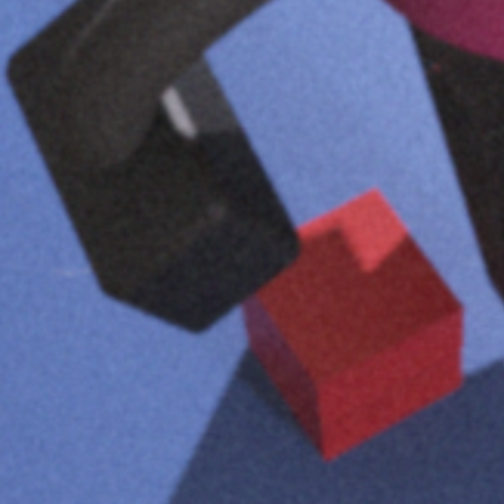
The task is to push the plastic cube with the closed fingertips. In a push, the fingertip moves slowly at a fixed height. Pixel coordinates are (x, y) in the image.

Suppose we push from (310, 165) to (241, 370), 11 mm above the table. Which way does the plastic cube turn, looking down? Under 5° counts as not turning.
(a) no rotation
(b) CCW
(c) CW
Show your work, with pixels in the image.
In the image, it goes mostly down.
The center of mass is at (350, 325). Projected to the push's height, it's at (351, 337).
The push's line passes left of the center of mass.
Pushing down, left of the center of mass, turns it counterclockwise.
Answer: b
